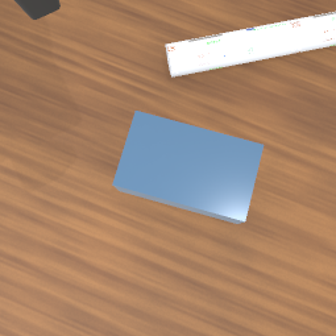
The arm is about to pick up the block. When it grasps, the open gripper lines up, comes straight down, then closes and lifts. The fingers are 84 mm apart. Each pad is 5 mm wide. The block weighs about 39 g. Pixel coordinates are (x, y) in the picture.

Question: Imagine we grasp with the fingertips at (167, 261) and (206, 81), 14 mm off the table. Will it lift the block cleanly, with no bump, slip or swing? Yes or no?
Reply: Yes
